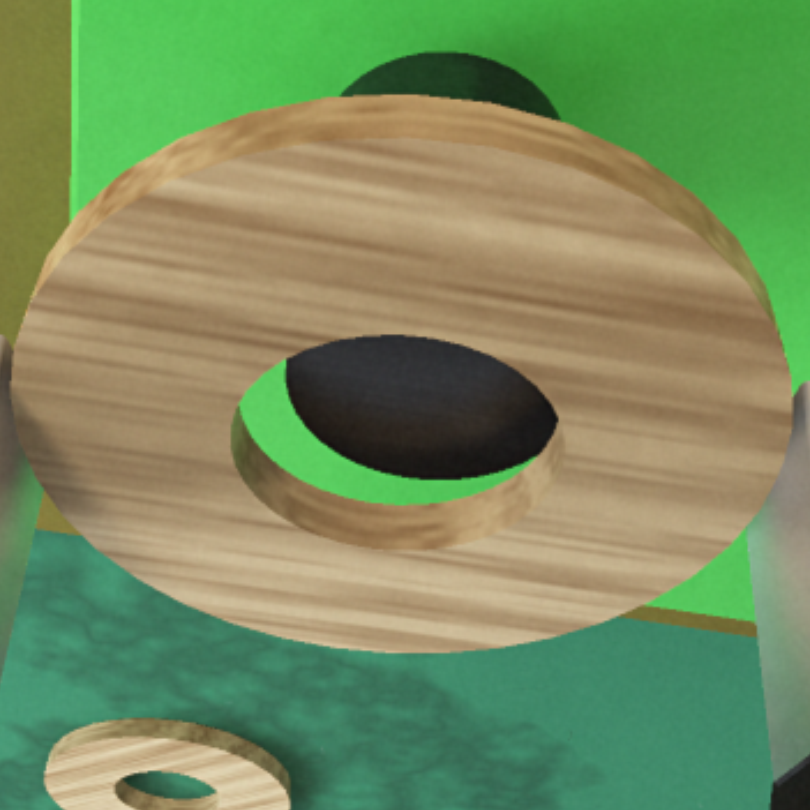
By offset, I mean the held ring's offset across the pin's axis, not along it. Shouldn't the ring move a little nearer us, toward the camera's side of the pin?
No
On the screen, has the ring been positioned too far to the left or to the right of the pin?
It has been positioned too far to the left.
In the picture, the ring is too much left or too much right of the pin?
Too much left
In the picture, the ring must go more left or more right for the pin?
More right
